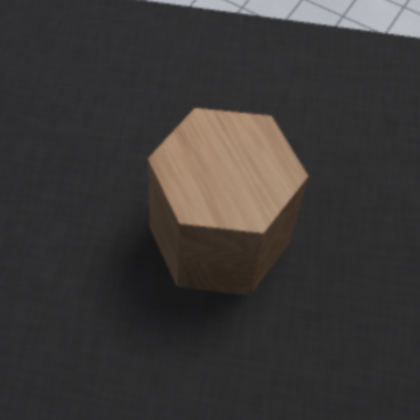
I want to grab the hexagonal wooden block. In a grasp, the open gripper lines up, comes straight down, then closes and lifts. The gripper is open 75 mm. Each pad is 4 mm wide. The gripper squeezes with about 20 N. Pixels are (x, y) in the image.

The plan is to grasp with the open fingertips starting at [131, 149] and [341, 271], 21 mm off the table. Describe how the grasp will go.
It's held firmly, and lifts cleanly.
